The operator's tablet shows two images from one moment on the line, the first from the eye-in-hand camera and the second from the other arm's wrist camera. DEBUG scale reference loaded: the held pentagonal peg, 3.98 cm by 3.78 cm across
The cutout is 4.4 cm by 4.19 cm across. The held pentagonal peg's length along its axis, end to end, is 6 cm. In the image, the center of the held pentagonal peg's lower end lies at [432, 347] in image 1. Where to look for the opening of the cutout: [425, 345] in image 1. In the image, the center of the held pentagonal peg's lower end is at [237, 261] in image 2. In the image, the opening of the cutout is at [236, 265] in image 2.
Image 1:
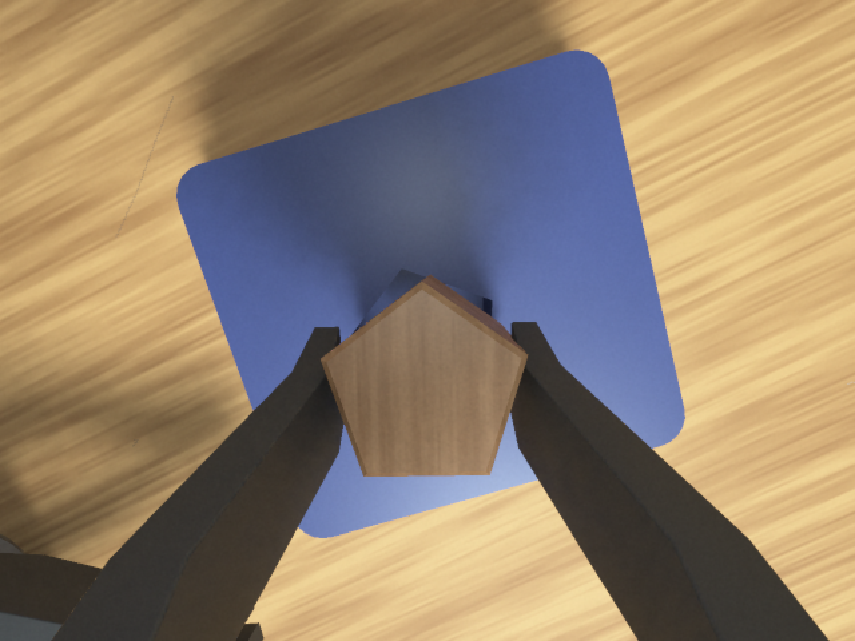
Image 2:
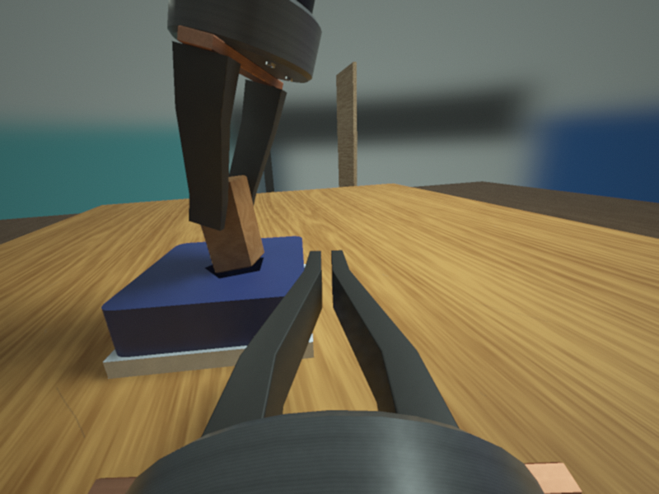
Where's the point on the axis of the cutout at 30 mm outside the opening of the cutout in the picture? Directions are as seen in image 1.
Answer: [425, 374]
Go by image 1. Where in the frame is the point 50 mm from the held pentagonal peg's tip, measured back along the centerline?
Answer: [426, 381]
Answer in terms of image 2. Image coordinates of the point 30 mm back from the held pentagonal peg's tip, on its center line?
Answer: [227, 223]
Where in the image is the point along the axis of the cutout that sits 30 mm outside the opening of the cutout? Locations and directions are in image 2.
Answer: [230, 226]
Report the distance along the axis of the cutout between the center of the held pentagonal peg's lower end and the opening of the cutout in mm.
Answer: 2 mm
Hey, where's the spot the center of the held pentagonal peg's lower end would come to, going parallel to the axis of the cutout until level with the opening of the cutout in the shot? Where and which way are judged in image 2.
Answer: [238, 264]
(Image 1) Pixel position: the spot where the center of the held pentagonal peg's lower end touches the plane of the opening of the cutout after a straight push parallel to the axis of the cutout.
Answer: [431, 346]
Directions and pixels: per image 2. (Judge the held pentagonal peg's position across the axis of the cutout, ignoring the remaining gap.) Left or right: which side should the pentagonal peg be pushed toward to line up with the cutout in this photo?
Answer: left
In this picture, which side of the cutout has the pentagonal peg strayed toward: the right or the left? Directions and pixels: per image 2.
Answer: It has strayed toward the right.
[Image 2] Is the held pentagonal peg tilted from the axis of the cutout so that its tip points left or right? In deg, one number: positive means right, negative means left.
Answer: 6.2
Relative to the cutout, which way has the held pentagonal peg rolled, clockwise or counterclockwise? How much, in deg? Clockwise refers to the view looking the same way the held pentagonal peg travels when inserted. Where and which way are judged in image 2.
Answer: clockwise, 15.0 degrees
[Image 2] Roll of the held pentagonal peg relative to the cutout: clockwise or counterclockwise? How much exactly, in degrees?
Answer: clockwise, 15.0 degrees
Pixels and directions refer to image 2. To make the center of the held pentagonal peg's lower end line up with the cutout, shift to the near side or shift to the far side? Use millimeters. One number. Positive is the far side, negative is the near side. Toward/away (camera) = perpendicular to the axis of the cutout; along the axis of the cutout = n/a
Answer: -2
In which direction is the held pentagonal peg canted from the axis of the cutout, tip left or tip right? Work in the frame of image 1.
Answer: right
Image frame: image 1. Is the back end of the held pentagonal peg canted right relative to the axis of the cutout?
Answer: no
